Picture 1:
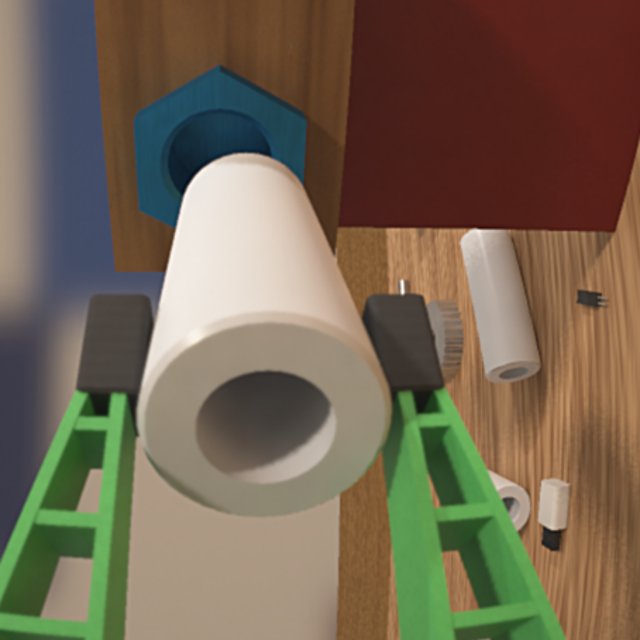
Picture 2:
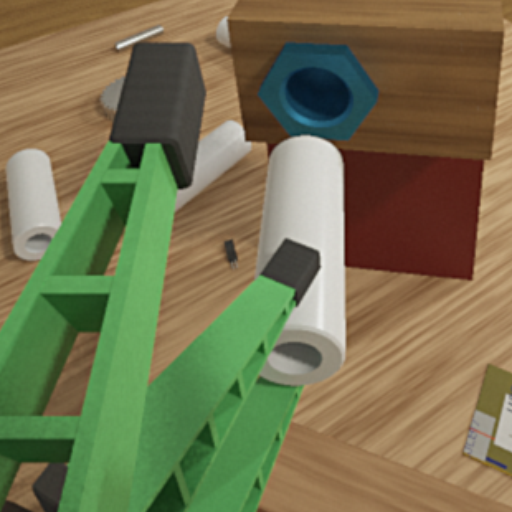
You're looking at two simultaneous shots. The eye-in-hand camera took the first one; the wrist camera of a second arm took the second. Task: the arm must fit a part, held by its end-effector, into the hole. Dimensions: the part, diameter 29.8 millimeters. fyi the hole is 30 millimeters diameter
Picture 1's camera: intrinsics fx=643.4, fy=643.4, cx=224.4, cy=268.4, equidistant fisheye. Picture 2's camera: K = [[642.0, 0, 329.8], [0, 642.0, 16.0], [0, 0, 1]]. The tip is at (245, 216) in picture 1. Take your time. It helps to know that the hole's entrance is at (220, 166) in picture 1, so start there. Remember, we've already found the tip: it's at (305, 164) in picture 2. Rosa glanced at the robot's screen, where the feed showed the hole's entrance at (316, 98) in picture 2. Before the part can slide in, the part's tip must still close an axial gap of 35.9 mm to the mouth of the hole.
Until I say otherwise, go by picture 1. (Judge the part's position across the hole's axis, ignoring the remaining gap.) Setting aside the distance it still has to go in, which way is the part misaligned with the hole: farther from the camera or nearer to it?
Nearer
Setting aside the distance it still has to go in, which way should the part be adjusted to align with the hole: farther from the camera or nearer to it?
Farther
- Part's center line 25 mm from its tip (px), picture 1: (249, 254)
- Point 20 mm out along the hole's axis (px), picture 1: (219, 195)
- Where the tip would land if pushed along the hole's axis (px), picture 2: (321, 109)
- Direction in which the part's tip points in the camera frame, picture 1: [0.00, -0.37, 0.93]
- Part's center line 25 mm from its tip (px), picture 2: (303, 211)
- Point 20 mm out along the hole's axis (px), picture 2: (307, 127)
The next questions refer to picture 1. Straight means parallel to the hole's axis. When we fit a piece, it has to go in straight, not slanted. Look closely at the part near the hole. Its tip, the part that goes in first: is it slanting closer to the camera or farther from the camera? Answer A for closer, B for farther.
B
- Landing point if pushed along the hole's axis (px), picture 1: (241, 159)
